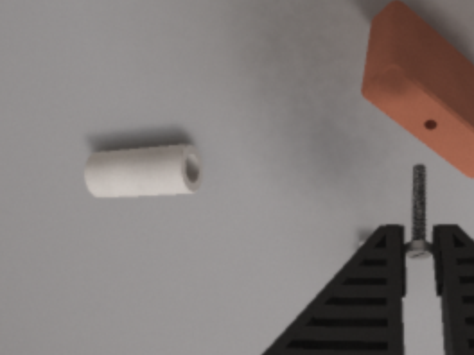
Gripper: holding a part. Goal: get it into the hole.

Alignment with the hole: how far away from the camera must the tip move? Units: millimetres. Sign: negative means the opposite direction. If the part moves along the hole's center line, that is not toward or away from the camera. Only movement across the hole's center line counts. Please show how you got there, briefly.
Tip at (419, 166), hole at (430, 124)
Gap along the axis ≈ 23.0 mm
Pushed straight in, it lands at (419, 117)
Its miss has a component of 7.1 px closer to the camera
Scale that way ≈ 2.46 px/mm
Offset = 7.1 / 2.46 = 2.9 mm
Answer: 2.9
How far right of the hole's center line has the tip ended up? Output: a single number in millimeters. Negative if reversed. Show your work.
Tip at (419, 166), hole at (430, 124)
Gap along the axis ≈ 23.0 mm
Pushed straight in, it lands at (419, 117)
Its miss has a component of 11.3 px left
Scale that way ≈ 3.12 px/mm
Offset = 11.3 / 3.12 = 3.6 mm
Answer: -3.6
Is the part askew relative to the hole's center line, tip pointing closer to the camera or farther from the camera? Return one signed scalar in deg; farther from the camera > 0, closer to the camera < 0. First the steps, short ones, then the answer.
Tip at (419, 166)
20 mm back along its center line: (418, 230)
If it were straight, that would be at (419, 218)
The difference has a component of 14.2 px farther from the camera
At about 2.48 px/mm, that's 14.2 / 2.48 = 5.7 mm
Its rear end leans asin(5.7 / 20) = 17° that way, so its tip points closer to the camera
Answer: -17
